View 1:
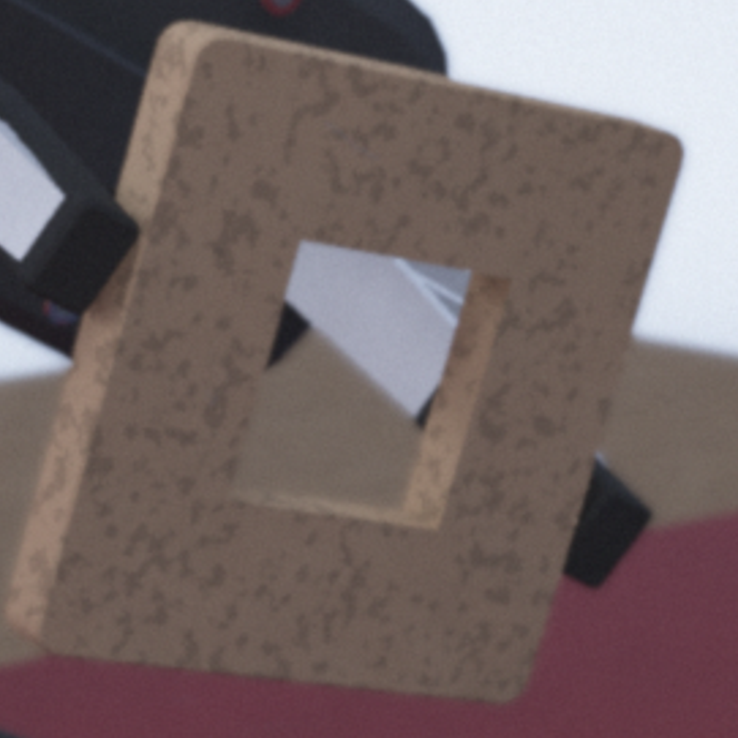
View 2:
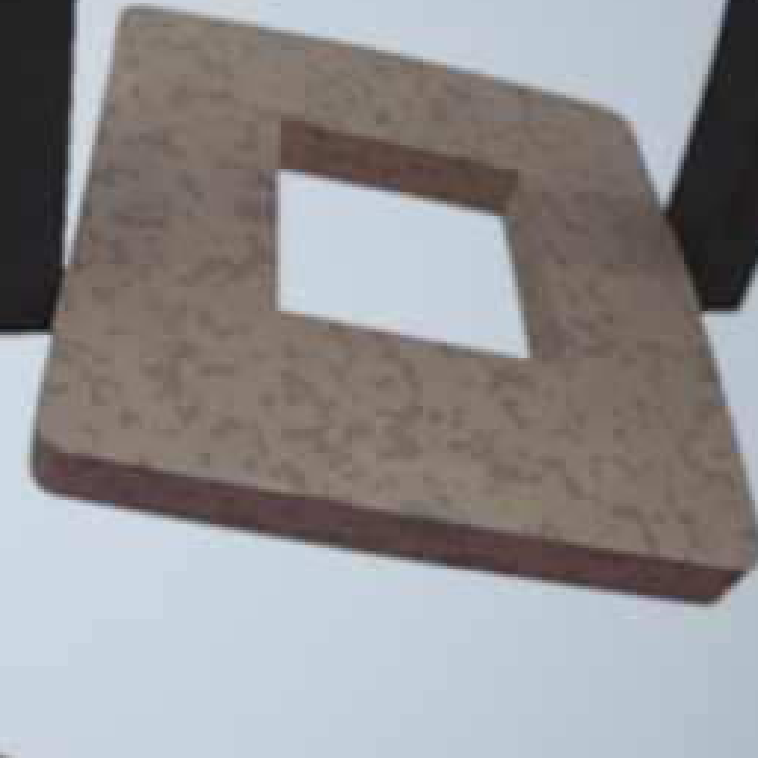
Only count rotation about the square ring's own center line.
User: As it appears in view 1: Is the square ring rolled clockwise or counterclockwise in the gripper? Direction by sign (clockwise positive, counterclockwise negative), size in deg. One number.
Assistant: -15
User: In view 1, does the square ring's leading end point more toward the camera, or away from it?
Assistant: toward
